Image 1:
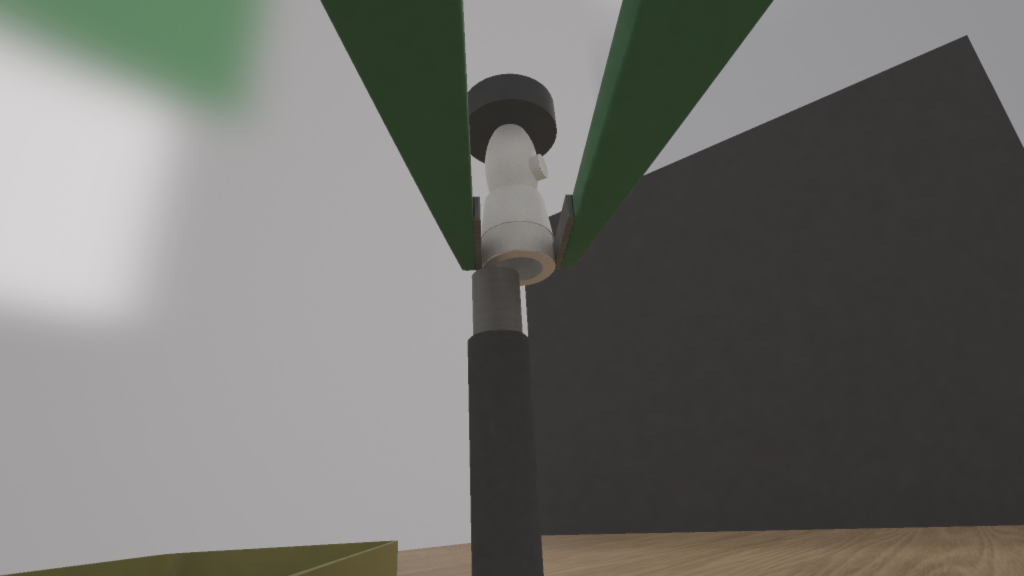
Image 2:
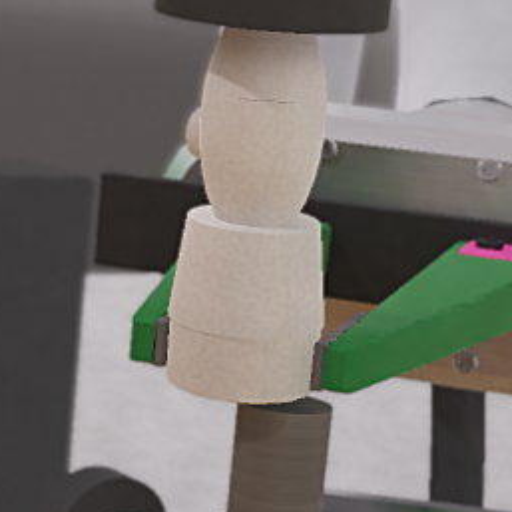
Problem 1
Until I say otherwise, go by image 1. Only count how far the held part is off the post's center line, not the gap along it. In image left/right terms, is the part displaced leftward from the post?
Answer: No
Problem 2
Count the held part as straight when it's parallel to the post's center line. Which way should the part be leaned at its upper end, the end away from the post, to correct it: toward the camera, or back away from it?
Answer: Toward the camera
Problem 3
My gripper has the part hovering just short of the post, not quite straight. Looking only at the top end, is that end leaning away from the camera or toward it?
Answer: Away from the camera.
